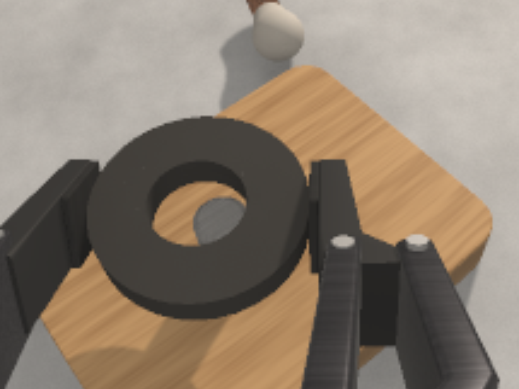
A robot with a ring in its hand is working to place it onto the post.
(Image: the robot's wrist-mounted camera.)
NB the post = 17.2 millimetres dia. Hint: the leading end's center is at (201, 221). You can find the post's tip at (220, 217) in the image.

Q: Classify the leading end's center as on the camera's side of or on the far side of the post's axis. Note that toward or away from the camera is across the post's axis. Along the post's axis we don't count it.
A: Camera's side
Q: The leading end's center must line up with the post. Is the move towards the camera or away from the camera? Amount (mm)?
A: Away, 3.0 mm
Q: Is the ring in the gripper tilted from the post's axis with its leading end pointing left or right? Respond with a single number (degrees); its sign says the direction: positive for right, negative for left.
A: -2
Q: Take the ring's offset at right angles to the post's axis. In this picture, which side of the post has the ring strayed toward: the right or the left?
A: It has strayed toward the left.
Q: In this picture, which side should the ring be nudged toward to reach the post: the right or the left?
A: It should be nudged toward the right.
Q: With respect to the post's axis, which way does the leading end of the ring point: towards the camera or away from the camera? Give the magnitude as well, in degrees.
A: Towards, 2 degrees
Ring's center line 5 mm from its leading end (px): (198, 211)
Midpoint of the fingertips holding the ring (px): (204, 194)
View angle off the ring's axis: 34 degrees
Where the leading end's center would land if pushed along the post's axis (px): (204, 231)
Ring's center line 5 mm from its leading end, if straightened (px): (198, 212)
